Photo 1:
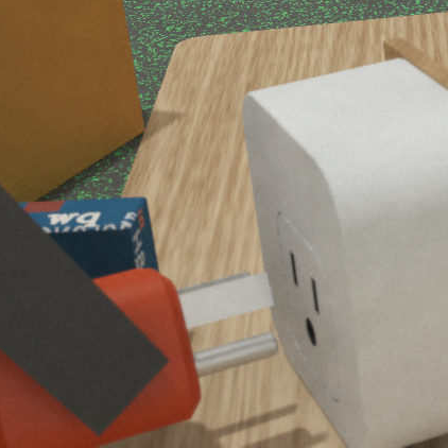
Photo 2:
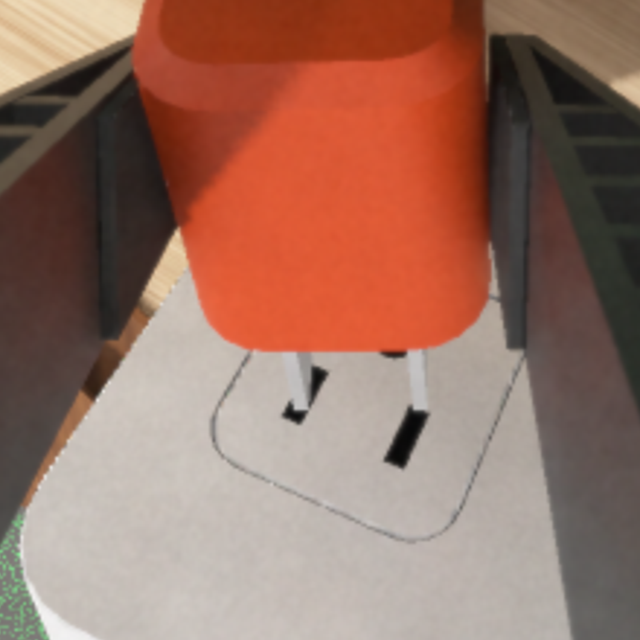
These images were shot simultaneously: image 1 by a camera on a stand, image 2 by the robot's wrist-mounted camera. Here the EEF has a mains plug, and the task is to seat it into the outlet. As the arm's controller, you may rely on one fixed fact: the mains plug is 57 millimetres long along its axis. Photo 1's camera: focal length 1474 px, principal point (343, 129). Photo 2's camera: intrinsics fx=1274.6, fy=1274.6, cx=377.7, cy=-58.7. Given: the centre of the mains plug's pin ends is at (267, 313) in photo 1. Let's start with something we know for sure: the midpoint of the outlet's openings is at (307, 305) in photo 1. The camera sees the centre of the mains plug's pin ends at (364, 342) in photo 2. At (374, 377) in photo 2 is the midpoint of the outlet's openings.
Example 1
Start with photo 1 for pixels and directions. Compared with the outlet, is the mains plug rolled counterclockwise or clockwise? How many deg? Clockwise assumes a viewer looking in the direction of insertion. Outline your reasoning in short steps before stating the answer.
Across its leading end, its midline runs from (257, 271) to (277, 354)
Matched to the outlet, that would run from (263, 275) to (271, 350)
So it's rolled about 23° counterclockwise
Answer: 23 degrees counterclockwise

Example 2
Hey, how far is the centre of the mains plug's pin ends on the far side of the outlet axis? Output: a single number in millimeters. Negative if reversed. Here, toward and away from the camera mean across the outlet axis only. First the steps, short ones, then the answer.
Photo 1: leading end at (267, 313), outlet at (307, 305)
Photo 2: leading end at (364, 342), outlet at (374, 377)
Let g be the gap along the axis, d the offset away from photo 1's camera, and s the offset downward in photo 1
s ≈ -0.6 mm
In photo 1 it looks 7.8 mm out along the axis: 0.97 g + 0.23 d = 7.8
In photo 2 it looks -1.1 mm across the axis (right is positive): 1.0 d - 0.06 s = -1.1
Solving: g = 8.3 mm, d = -1.1 mm
Answer: -1.1

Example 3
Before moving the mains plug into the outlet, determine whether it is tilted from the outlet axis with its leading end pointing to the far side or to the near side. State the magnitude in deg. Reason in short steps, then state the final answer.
Leading end at (267, 313)
30 mm back along its center line: (116, 355)
If it were straight, that would be at (115, 354)
The difference has a component of 1.1 px to the near side
At about 0.57 px/mm, that's 1.1 / 0.57 = 1.9 mm
Its tail end leans asin(1.9 / 30) = 4° that way, so its leading end points to the far side
Answer: 4 degrees to the far side
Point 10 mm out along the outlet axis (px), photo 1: (258, 318)
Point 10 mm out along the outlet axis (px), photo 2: (373, 328)
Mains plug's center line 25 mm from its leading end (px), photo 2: (344, 201)
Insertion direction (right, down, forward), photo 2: [0.01, 0.76, 0.65]
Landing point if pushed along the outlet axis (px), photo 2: (365, 383)
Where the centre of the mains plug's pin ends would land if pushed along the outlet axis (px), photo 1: (308, 302)
